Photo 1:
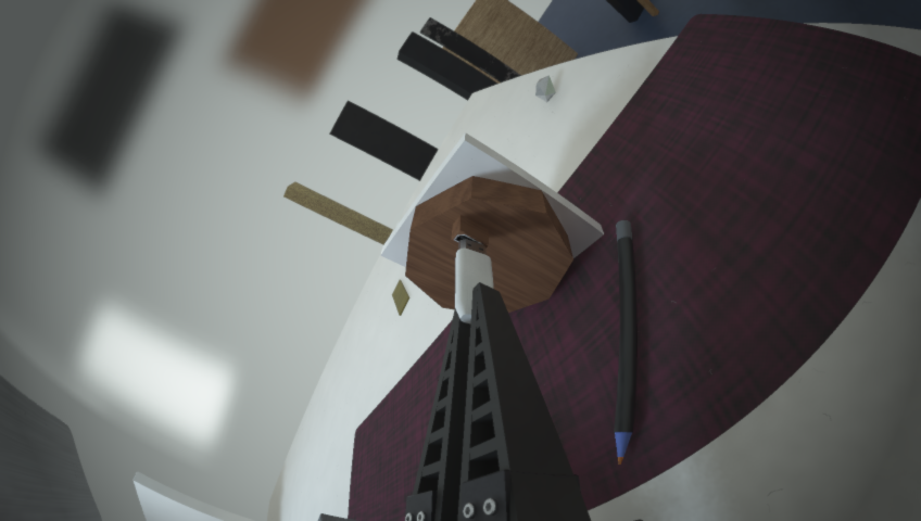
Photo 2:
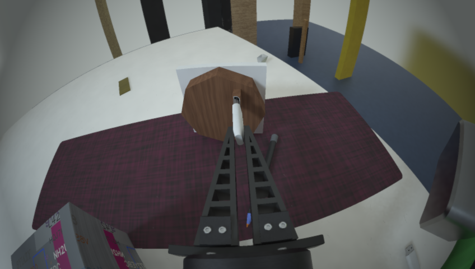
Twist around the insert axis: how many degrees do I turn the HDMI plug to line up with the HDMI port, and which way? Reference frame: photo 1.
10°, clockwise

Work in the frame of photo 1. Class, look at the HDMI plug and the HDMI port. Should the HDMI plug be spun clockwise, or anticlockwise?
clockwise

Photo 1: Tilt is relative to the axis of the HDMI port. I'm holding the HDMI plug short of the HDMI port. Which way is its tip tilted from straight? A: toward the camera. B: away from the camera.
B

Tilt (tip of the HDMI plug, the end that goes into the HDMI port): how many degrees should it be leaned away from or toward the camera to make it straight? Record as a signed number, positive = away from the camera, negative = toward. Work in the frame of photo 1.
-6°

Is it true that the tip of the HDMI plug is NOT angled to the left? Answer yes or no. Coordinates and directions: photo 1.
no

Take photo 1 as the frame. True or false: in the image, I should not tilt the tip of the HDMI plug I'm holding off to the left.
True

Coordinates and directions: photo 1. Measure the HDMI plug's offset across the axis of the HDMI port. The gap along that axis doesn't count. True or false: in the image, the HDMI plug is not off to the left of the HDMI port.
True
